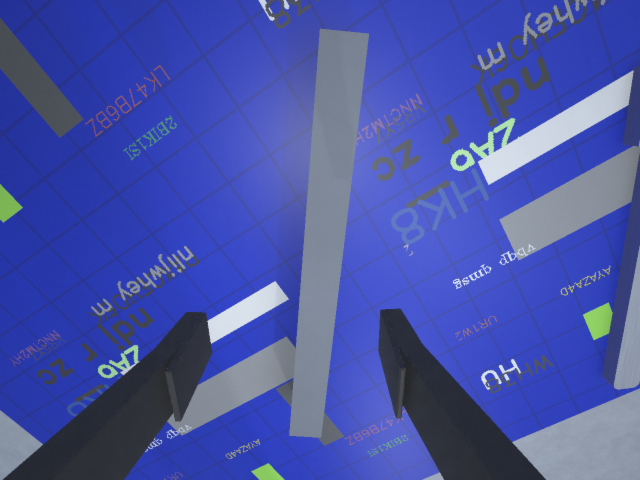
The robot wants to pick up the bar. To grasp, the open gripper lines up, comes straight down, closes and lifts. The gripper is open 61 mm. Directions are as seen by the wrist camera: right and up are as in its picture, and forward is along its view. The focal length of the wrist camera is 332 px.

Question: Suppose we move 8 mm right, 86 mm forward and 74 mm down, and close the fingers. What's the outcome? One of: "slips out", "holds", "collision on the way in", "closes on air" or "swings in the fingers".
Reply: holds

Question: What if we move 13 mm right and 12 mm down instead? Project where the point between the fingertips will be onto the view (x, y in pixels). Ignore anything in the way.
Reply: (329, 365)
